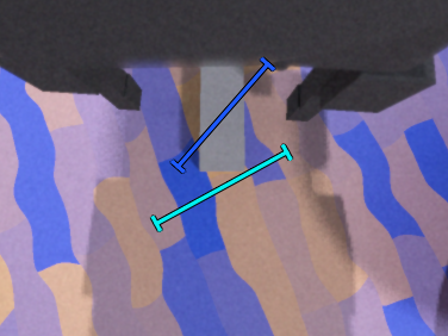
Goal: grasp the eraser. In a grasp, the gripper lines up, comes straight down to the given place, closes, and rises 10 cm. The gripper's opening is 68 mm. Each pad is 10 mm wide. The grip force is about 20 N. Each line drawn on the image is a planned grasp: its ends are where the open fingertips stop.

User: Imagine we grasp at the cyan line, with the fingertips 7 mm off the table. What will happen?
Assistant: It slips out as the fingers close.
